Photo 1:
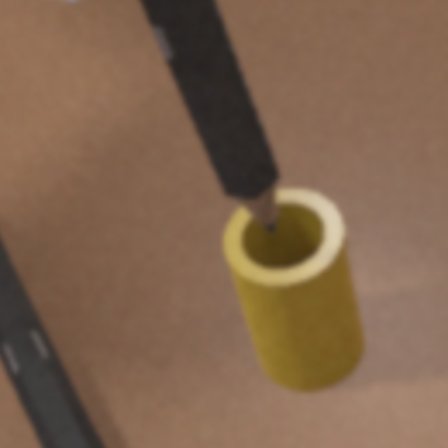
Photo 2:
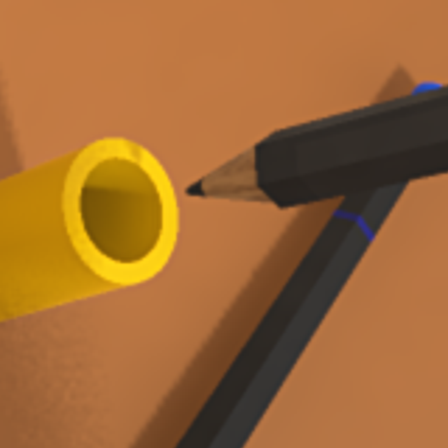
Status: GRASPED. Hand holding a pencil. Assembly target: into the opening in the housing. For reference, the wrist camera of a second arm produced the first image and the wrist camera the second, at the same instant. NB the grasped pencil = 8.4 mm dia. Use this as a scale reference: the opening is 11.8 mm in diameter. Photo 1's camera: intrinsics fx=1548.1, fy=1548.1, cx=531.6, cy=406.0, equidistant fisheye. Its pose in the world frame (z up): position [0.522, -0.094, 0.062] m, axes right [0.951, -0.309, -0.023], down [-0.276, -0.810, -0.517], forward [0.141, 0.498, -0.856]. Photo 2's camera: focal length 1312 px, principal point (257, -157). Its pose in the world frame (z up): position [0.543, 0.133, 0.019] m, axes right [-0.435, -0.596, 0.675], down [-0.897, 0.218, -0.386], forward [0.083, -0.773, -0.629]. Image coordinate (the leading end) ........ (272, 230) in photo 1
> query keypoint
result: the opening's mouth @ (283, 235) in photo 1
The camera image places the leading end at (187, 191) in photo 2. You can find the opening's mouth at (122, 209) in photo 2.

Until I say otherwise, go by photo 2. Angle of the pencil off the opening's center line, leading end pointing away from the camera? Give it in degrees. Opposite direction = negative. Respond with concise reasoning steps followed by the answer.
If it were straight, the pencil would be seen about 42° from end-on
It's seen about 48° from end-on
Its back end leans 48 - 42 = 6° further from the camera, so its leading end points nearer to the camera
So: -6

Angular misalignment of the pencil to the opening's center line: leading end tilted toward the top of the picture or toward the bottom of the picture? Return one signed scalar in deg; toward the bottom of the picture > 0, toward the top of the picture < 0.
-4

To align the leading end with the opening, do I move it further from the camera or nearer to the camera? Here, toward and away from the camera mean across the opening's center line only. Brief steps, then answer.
Photo 2: leading end at (187, 191), opening at (122, 209)
Photo 1: leading end at (272, 230), opening at (283, 235)
Let g be the gap along the axis, d the offset away from photo 2's camera, and s the offset downward in photo 2
s ≈ 0.5 mm
In photo 2 it looks 7.5 mm out along the axis: 0.63 g + 0.77 d = 7.5
In photo 1 it looks 0.9 mm out along the axis: 0.63 g - 0.77 d + 0.13 s = 0.9
Solving: g = 6.6 mm, d = 4.3 mm
So: nearer
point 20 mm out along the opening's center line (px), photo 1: (258, 138)
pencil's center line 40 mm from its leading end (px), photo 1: (193, 37)
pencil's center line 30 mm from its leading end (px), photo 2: (406, 138)
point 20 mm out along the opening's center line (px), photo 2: (240, 168)
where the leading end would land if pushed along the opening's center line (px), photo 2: (151, 204)
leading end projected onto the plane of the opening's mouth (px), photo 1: (280, 261)
